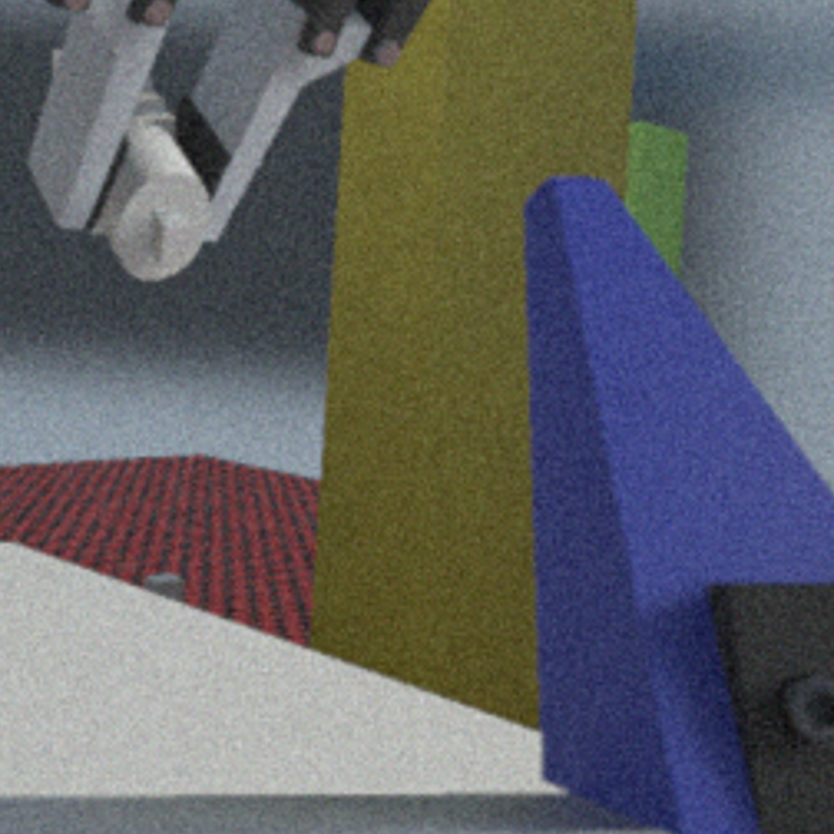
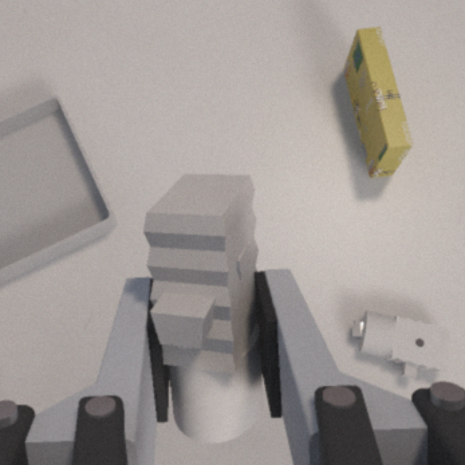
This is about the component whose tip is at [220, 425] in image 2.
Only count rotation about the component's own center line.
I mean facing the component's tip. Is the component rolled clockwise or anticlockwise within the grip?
anticlockwise
